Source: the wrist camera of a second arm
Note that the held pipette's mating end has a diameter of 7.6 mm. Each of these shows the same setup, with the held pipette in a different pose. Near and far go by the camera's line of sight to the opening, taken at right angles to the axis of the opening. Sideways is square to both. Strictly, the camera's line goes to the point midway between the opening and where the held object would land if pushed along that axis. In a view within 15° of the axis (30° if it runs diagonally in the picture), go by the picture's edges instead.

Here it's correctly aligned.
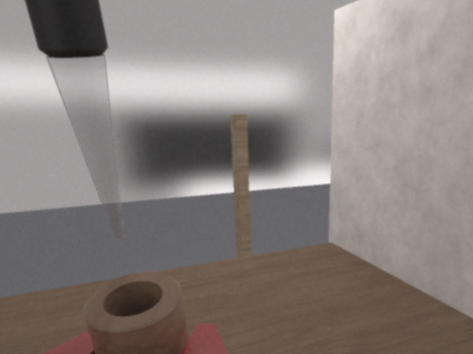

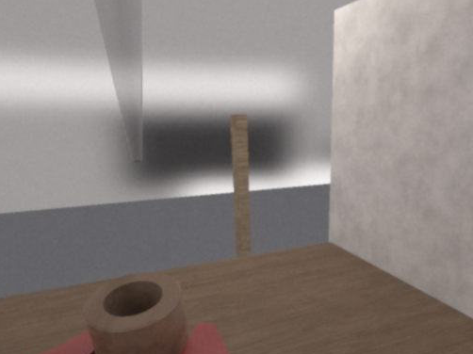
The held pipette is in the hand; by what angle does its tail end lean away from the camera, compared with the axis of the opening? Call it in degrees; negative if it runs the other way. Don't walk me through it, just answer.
+4

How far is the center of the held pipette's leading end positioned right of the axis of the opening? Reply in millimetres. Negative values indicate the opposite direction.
+5
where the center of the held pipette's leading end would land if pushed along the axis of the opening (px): [162, 293]

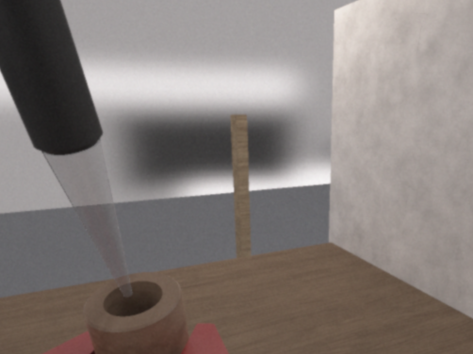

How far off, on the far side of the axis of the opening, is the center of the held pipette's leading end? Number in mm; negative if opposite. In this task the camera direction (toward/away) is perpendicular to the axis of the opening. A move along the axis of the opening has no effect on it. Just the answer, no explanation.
-3

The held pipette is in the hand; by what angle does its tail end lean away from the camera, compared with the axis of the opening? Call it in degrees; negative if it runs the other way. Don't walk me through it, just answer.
-6

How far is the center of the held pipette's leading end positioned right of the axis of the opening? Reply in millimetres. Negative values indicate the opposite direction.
-1
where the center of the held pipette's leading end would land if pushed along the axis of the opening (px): [131, 306]

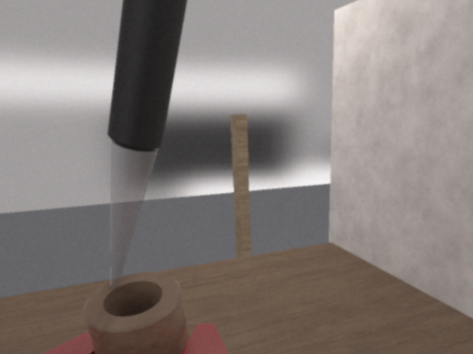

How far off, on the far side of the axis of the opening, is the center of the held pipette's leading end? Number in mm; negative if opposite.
+6

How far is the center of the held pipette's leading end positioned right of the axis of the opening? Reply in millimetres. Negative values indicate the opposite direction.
-3
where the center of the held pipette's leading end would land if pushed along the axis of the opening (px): [114, 286]

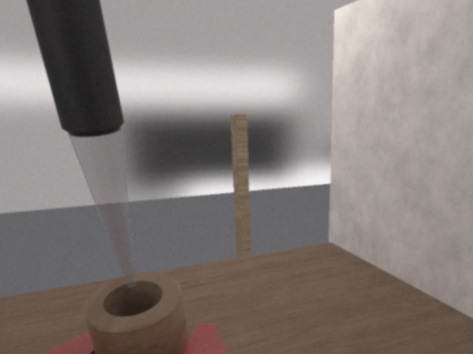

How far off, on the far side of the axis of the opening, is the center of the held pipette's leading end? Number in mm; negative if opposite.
0

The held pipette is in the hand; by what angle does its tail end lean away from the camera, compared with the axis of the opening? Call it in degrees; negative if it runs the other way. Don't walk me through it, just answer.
0

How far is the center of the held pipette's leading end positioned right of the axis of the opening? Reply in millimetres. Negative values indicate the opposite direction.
0
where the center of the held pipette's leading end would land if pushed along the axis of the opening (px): [134, 297]

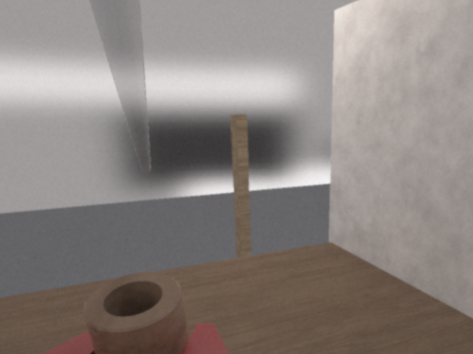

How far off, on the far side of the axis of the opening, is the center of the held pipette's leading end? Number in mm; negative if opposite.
+3

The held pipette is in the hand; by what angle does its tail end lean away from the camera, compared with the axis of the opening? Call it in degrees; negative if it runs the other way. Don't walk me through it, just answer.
0

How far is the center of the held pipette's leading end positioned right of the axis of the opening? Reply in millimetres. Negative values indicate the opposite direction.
+7
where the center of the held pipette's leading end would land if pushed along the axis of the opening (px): [166, 282]

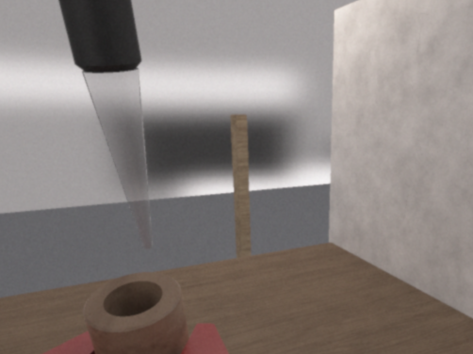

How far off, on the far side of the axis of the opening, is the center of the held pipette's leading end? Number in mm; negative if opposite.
-3

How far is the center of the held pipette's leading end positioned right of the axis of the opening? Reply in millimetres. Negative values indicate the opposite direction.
+4
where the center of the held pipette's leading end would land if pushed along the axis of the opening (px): [158, 299]

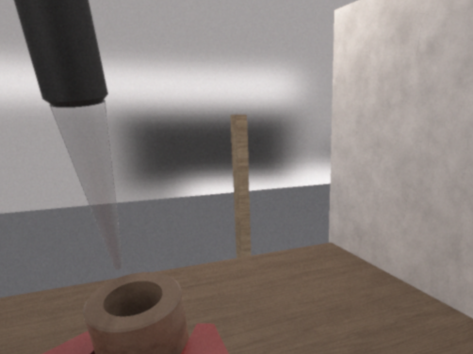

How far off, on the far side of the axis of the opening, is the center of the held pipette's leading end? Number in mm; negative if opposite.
+1

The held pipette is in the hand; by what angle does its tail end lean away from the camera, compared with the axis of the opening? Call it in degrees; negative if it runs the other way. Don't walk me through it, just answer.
0

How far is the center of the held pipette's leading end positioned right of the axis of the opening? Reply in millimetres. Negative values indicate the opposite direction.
-1
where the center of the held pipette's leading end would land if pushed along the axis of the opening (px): [126, 297]
